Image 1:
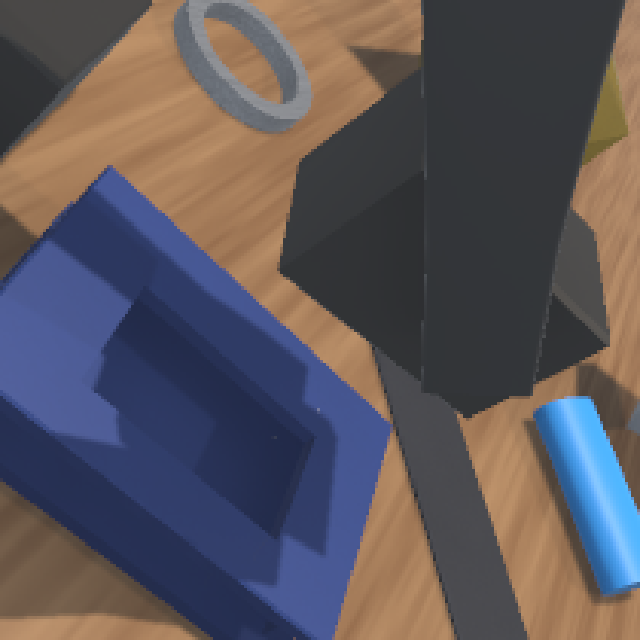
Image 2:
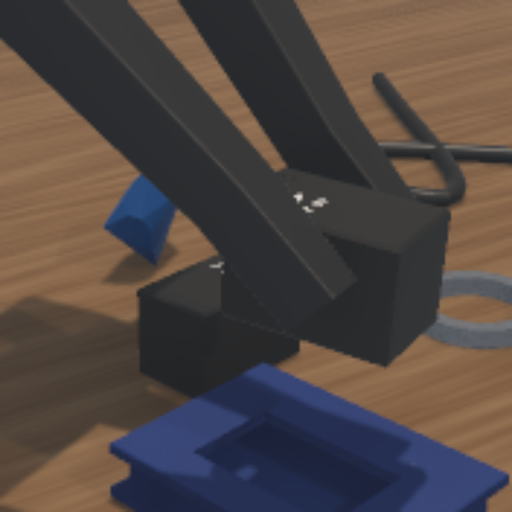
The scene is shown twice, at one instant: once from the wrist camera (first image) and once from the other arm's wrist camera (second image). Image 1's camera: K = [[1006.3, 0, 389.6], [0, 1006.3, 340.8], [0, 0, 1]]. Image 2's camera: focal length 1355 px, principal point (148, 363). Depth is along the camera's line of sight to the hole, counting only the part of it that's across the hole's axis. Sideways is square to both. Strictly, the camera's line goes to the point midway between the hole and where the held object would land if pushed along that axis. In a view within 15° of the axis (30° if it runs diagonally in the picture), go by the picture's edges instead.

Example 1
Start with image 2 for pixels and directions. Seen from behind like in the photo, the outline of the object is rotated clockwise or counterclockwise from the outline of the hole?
counterclockwise
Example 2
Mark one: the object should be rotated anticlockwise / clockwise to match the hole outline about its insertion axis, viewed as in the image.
clockwise
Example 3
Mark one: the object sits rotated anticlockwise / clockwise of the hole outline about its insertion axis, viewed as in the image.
anticlockwise
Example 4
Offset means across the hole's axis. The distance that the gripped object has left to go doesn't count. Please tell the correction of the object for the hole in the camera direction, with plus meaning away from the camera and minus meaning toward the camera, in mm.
-3.0 mm
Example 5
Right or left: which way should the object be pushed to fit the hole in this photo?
It should be pushed to the left.
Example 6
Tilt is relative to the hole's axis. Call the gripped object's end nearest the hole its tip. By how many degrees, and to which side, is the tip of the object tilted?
2° to the left
